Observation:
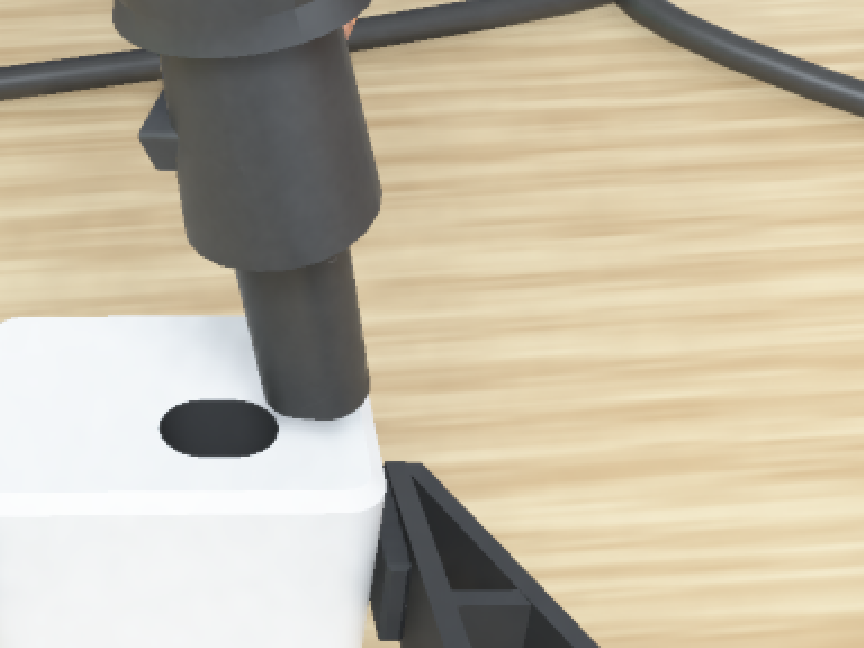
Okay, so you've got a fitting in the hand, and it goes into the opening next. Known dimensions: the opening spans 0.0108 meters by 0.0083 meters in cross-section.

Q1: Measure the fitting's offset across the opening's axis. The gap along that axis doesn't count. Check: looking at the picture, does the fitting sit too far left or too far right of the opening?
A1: Too far right

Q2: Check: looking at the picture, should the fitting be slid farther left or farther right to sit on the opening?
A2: Farther left

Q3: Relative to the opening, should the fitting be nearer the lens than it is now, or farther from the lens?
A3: Nearer

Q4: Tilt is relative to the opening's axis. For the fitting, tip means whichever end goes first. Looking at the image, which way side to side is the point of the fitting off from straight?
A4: Right

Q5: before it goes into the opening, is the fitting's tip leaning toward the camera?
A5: no

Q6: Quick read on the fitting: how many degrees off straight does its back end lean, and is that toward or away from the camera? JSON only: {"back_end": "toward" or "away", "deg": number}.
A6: {"back_end": "toward", "deg": 7.4}

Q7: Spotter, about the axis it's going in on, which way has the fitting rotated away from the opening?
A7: Clockwise

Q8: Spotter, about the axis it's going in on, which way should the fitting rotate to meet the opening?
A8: Counterclockwise
